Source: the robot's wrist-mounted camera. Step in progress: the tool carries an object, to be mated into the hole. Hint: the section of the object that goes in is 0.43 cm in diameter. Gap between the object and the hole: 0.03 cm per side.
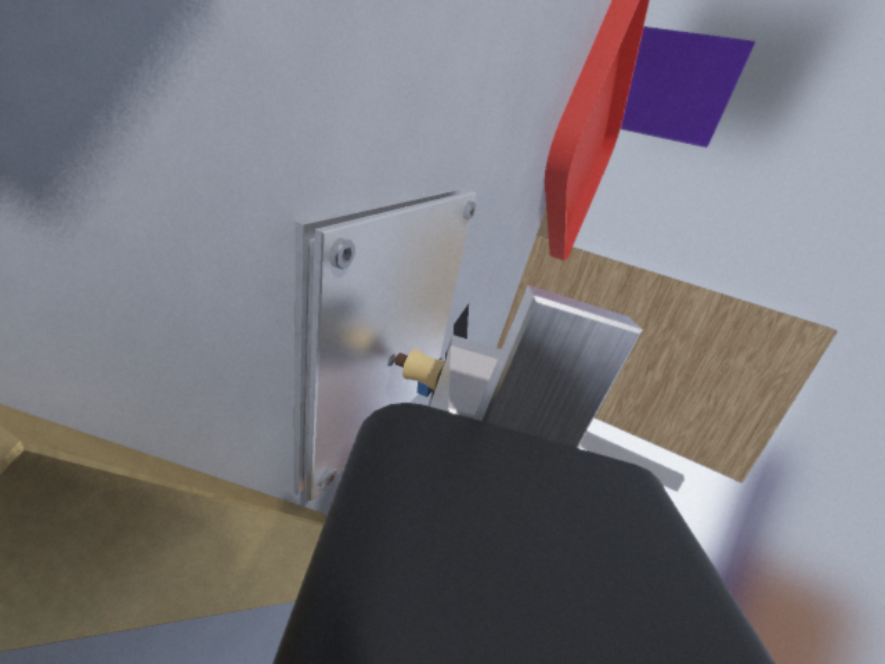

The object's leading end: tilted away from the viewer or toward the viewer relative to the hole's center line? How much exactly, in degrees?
3° away

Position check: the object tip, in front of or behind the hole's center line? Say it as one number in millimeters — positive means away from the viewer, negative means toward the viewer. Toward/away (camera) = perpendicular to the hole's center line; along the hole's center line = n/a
-1.2

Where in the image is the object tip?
(397, 358)

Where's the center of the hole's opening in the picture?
(391, 360)

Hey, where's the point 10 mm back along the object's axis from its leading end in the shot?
(424, 369)

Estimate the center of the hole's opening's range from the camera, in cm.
13.8 cm

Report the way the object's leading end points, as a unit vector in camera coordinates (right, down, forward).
[-0.88, -0.32, 0.34]

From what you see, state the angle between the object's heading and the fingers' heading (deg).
66

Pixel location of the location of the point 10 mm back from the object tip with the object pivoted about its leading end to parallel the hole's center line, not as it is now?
(424, 370)

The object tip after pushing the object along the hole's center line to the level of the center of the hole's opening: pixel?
(392, 356)

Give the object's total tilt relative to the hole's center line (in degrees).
4
